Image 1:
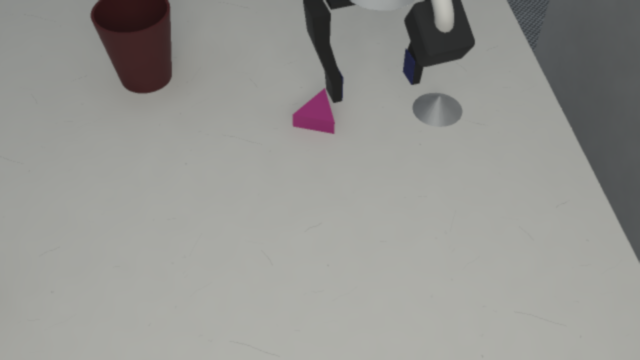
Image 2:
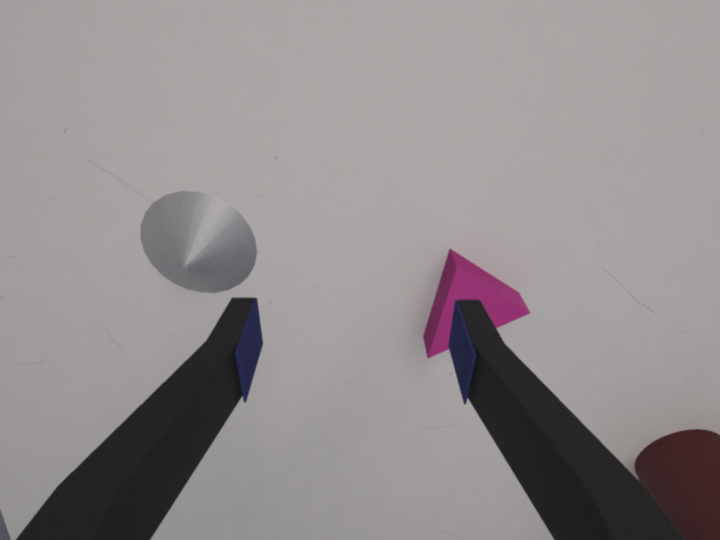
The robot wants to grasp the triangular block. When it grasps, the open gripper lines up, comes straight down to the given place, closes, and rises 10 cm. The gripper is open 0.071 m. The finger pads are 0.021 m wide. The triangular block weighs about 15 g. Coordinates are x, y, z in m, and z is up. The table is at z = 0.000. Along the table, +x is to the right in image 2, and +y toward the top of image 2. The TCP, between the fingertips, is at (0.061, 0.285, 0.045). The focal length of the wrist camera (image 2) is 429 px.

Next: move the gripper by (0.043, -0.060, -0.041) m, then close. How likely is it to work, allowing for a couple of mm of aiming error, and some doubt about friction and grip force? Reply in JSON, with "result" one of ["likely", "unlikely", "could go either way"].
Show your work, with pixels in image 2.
Open fingertips: (370, 363) and (505, 364)
Their height above the table: 0.003 m
Way in: clear.
Between the pads: nothing. They close 0.005 m to the side of it.
Answer: {"result": "unlikely"}
